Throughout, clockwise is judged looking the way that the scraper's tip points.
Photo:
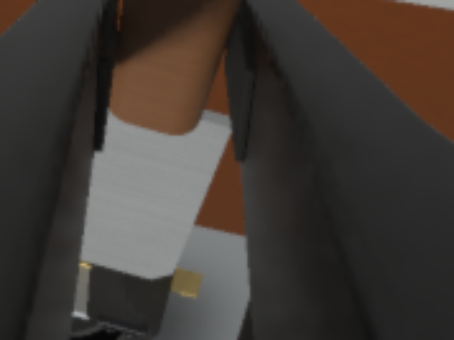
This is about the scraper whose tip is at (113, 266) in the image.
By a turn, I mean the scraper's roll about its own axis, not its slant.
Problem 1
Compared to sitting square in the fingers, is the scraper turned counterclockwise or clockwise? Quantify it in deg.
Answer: Clockwise, 10 degrees
